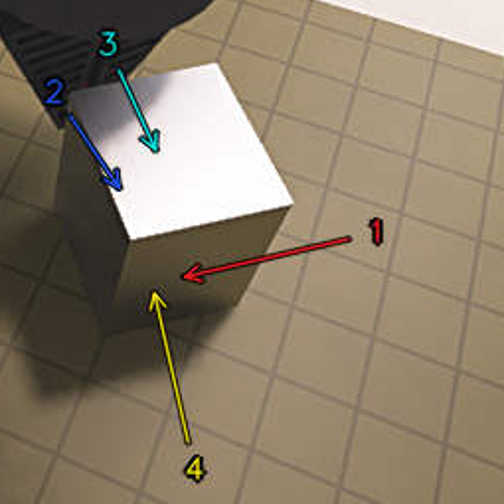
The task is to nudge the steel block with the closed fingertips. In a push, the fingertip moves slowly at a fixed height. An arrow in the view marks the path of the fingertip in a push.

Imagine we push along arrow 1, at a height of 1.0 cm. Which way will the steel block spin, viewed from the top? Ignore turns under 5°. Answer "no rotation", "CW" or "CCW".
CW
